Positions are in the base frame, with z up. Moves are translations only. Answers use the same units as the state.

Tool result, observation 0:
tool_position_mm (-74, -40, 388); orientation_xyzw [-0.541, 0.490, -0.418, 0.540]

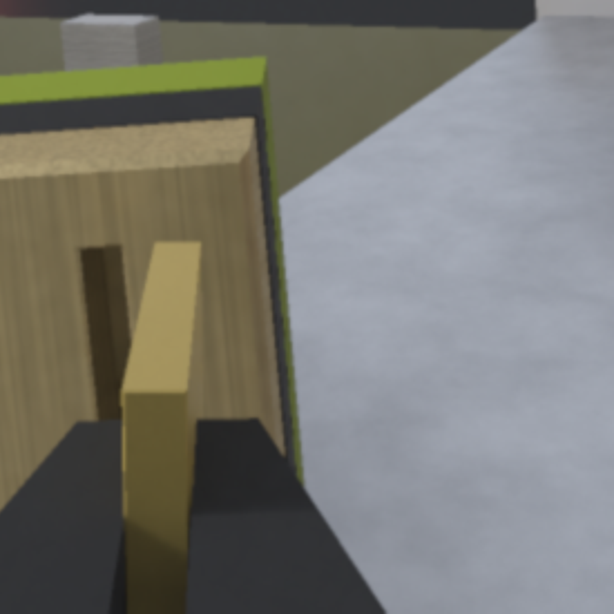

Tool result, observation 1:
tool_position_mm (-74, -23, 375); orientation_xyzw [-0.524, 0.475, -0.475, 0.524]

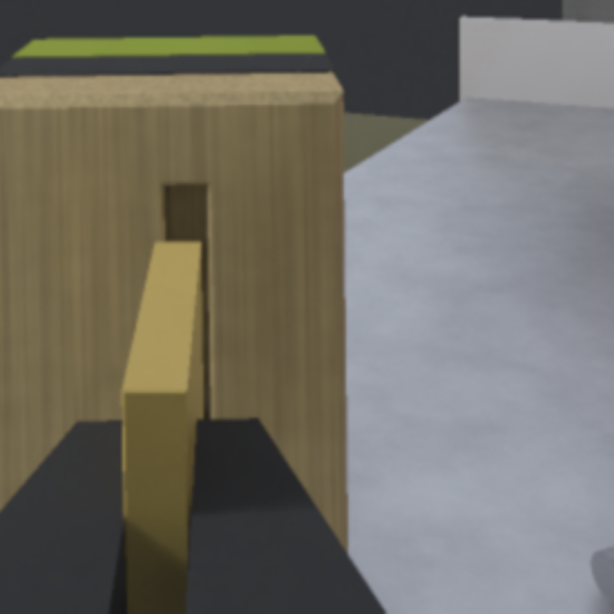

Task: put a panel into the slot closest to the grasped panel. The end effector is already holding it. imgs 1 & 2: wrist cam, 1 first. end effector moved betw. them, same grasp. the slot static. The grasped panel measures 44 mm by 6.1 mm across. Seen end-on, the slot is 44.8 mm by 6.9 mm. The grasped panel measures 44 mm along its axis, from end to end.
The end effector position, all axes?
(-74, -23, 375)
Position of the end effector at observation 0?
(-74, -40, 388)
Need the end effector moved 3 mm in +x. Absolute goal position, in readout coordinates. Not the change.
(-71, -23, 375)
